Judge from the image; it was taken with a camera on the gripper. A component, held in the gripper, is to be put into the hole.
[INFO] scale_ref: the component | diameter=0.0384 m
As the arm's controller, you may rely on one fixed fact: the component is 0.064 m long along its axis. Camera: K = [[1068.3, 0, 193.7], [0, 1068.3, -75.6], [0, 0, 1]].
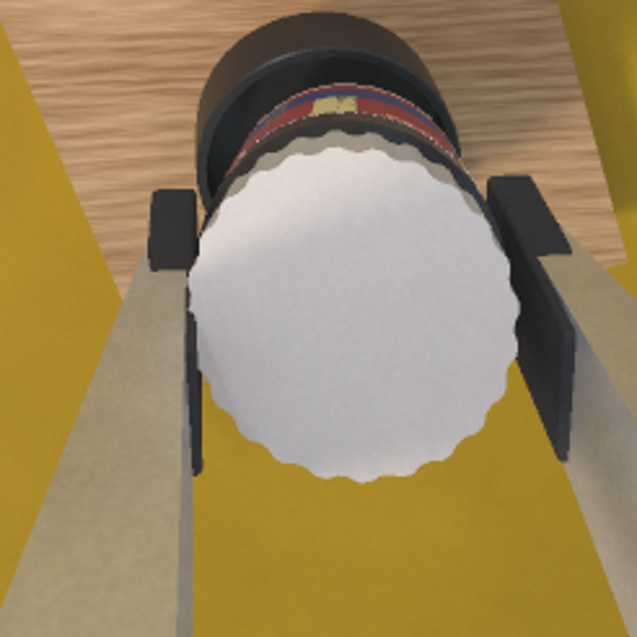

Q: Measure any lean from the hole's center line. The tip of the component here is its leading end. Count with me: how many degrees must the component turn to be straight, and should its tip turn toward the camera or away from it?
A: 21 degrees, toward the camera.
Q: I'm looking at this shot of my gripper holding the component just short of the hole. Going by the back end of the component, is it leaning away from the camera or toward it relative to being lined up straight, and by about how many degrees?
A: Toward the camera, 21°
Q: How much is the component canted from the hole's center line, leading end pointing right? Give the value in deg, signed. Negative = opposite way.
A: 3
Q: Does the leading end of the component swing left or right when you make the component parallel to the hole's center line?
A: left
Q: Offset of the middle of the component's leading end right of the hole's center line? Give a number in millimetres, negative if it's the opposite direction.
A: 2.3
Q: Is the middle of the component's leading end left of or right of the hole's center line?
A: right
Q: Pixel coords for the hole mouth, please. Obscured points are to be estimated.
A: [328, 169]
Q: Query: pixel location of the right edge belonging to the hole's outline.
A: [448, 143]
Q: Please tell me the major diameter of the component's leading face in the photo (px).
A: 208
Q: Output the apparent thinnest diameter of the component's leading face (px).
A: 199
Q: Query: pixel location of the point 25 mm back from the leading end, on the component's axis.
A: [348, 228]
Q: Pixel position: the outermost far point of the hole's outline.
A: [353, 271]
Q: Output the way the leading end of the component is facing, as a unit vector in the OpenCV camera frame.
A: [0.14, 0.04, 0.99]
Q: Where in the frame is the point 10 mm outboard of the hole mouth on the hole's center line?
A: [335, 200]
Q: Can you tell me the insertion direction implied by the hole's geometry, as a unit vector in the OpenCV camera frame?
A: [0.00, -0.29, 0.96]
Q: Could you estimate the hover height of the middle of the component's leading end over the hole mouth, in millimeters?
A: 7.9
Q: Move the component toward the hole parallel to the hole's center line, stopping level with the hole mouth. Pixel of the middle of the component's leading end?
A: [341, 169]
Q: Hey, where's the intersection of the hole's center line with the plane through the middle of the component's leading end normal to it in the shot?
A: [333, 193]
